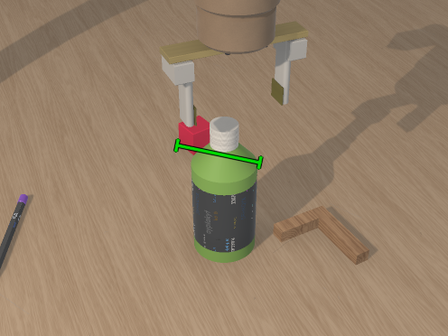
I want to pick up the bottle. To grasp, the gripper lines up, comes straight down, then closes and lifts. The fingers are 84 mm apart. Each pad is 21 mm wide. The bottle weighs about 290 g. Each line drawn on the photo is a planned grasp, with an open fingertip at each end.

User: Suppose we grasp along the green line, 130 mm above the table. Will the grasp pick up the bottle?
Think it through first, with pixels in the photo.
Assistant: Open fingertips: (177, 145) and (259, 162)
Way in: clear.
The fingers overlap it by 21 mm from their tips.
They meet a corner or a slope.
That's too steep for friction to hold.
Answer: No
